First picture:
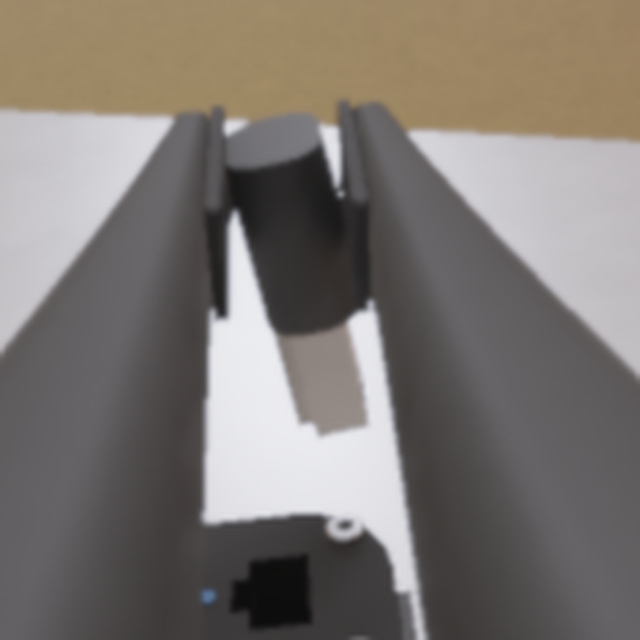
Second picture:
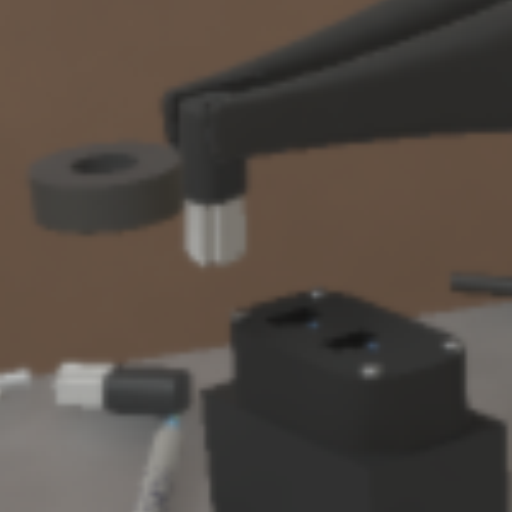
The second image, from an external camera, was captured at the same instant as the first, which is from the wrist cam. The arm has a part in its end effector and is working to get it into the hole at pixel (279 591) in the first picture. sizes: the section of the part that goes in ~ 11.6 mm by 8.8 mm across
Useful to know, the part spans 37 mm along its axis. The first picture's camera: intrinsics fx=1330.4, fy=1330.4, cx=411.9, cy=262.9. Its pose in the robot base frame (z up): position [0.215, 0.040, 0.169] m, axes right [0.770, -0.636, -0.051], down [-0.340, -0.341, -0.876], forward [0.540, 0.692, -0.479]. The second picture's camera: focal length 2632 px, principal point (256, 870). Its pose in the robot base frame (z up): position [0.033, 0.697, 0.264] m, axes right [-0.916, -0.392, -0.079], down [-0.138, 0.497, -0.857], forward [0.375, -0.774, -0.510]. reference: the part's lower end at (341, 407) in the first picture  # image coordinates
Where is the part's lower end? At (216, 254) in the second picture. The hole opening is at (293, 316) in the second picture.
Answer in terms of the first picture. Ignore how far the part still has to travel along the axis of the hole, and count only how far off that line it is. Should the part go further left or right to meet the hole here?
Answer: left

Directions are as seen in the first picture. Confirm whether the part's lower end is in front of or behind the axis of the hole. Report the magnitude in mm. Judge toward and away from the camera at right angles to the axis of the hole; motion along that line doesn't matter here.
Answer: behind, 13.4 mm

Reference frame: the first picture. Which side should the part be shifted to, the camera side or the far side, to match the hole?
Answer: The camera side, 13.4 mm.

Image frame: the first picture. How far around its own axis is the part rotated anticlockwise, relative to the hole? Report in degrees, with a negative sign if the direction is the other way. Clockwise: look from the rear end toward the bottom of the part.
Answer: 0

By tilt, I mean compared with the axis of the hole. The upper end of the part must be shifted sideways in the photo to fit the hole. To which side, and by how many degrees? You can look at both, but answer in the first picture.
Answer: Right, 8°

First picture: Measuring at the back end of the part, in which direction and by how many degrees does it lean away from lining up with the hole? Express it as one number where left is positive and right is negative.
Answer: +8°
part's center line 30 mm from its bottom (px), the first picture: (285, 192)
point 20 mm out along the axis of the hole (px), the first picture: (262, 457)
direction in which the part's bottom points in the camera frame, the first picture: [0.19, 0.87, 0.46]
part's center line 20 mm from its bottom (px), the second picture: (214, 173)
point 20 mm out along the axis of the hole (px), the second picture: (286, 233)
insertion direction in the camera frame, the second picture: [0.08, 0.86, 0.51]
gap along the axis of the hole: 16.2 mm
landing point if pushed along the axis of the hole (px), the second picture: (222, 321)
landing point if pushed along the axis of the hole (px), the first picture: (350, 510)

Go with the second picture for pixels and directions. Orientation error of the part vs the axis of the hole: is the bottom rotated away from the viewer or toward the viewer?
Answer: away

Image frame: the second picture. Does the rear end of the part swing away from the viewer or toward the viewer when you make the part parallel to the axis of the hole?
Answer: away

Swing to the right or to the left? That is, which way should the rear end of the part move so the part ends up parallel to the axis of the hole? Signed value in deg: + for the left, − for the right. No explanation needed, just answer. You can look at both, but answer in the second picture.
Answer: +3

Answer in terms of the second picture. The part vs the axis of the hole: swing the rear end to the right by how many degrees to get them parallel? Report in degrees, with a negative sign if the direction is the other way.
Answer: -3
